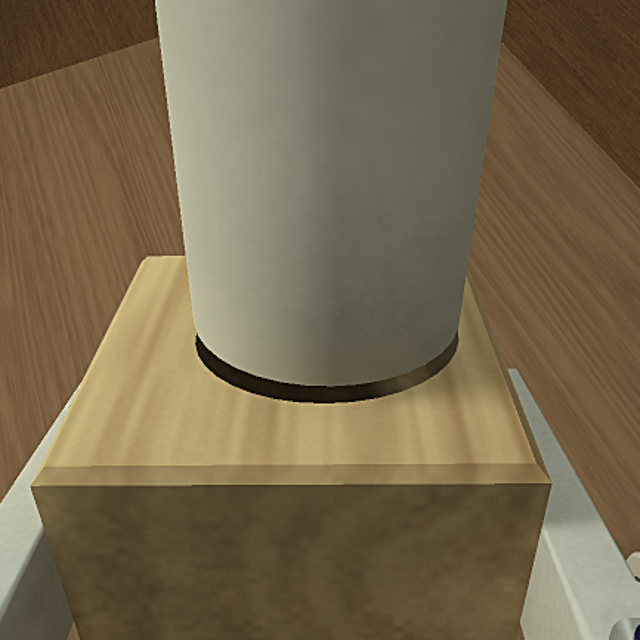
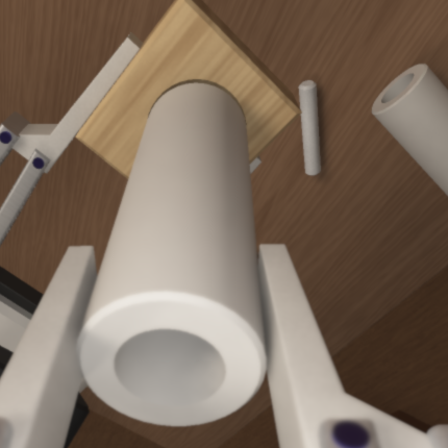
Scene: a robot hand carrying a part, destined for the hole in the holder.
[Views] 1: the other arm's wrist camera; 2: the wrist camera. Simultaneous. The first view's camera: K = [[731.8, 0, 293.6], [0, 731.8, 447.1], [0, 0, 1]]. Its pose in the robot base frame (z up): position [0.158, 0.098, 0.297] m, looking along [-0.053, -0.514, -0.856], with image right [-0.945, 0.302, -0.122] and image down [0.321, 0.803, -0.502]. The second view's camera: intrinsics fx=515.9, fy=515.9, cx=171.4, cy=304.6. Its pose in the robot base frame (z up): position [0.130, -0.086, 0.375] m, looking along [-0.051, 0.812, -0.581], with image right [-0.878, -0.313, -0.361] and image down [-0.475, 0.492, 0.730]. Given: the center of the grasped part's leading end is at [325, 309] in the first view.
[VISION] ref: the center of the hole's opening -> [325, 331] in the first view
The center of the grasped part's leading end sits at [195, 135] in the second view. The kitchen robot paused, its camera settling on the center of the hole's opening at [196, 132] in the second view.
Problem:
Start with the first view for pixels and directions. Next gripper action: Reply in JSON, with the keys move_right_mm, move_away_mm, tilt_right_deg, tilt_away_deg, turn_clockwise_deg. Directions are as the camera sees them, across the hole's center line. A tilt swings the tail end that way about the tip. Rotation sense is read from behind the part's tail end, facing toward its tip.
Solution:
{"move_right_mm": 0.0, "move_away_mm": 0.0, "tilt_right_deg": -1, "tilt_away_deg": 3, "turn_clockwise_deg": 0}
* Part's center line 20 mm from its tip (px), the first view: [327, 162]
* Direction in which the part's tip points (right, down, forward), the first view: [0.02, 0.76, 0.65]
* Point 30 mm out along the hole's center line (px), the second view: [194, 163]
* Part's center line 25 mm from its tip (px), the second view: [192, 165]
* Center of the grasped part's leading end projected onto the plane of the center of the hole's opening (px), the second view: [196, 132]
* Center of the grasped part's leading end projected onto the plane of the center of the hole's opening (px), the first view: [326, 331]
